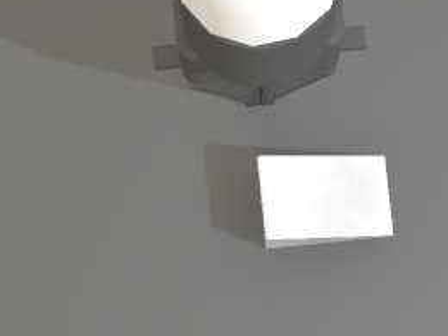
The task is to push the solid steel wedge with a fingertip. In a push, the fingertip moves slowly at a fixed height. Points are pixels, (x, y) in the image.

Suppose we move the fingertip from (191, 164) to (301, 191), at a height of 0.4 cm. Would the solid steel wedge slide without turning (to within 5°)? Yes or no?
No
